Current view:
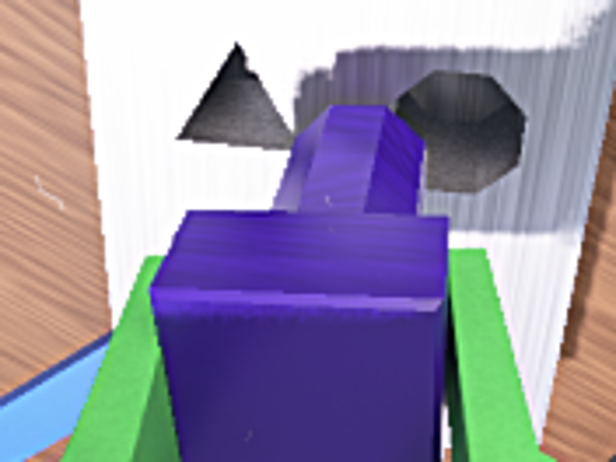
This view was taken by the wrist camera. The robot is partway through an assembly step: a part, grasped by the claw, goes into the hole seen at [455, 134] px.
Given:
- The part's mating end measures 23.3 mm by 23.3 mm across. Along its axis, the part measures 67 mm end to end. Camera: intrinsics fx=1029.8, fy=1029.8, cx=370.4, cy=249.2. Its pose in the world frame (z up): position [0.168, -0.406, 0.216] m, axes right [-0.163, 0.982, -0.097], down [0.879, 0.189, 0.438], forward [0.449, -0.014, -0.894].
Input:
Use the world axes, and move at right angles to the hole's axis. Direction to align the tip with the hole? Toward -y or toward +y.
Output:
+y
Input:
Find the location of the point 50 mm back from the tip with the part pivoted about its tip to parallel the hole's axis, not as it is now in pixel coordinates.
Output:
(321, 330)
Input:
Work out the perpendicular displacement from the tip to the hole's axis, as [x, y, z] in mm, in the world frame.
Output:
[-8.2, 15.7, 0.8]
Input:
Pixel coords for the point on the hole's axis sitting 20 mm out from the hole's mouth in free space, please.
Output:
(451, 190)
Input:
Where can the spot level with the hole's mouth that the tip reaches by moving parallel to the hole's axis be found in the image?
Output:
(361, 158)
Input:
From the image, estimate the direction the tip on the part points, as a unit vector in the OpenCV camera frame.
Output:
[0.10, -0.54, 0.83]
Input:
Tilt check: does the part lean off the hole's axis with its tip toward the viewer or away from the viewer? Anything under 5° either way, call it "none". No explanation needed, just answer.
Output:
none
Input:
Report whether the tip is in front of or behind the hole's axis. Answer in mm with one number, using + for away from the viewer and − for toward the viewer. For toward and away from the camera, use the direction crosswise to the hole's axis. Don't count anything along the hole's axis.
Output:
8
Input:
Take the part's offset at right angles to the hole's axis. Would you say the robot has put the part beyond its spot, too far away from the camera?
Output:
Yes
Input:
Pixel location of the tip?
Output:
(361, 161)
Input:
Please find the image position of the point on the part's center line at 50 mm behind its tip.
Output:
(321, 330)
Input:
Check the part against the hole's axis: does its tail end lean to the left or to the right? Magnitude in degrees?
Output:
0.0°
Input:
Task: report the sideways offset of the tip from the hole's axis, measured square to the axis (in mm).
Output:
18 mm
